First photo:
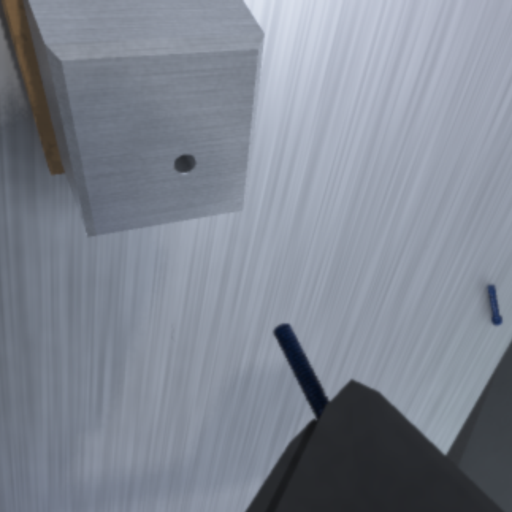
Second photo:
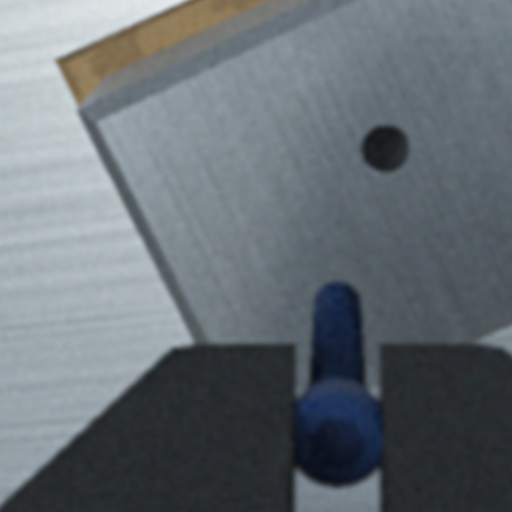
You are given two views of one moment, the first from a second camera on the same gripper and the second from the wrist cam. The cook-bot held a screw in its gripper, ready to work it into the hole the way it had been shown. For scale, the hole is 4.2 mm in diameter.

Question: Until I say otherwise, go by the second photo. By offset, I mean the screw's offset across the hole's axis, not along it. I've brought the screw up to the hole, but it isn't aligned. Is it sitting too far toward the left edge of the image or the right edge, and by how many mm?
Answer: The left edge, 5 mm
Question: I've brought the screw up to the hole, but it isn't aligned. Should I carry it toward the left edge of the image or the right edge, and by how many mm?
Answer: The right edge, 5 mm
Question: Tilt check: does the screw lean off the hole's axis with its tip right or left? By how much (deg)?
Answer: right, 1°
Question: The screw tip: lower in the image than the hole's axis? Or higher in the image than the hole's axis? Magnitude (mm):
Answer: lower, 1 mm
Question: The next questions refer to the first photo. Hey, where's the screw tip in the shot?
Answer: (281, 328)
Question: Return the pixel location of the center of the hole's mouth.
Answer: (185, 164)
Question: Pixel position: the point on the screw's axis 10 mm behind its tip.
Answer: (309, 382)
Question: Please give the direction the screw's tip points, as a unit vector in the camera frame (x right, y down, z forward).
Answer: [-0.43, -0.81, 0.40]
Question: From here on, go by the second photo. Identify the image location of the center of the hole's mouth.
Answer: (386, 149)
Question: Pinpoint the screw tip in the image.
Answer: (337, 303)
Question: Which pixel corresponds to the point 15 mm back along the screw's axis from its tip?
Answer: (337, 385)
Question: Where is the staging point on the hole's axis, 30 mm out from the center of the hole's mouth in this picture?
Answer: (407, 231)
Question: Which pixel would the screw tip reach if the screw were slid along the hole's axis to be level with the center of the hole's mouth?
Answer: (328, 165)
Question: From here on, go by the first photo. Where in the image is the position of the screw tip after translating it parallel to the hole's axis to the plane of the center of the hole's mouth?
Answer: (189, 141)
